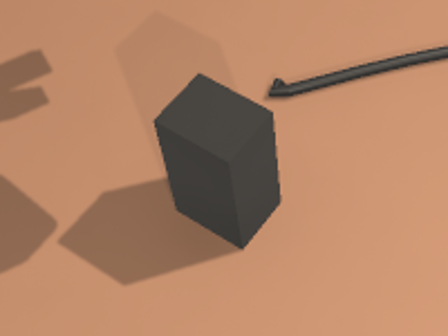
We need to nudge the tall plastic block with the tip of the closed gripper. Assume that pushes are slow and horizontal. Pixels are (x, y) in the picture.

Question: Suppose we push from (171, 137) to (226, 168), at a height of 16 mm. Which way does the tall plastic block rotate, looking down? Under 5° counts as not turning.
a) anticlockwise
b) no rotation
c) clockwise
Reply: c
